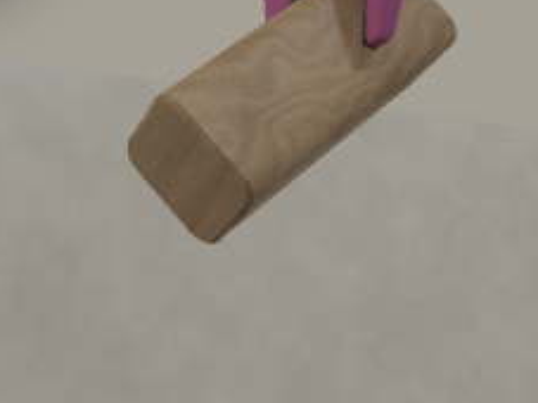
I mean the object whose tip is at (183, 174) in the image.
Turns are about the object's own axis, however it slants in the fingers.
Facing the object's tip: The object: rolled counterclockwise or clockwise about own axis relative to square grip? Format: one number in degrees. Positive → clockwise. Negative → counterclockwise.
-11

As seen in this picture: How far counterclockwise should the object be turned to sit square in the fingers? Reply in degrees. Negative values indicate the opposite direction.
-11

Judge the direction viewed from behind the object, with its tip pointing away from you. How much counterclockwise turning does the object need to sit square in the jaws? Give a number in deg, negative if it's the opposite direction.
11

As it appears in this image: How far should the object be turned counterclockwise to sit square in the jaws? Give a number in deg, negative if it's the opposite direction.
-11
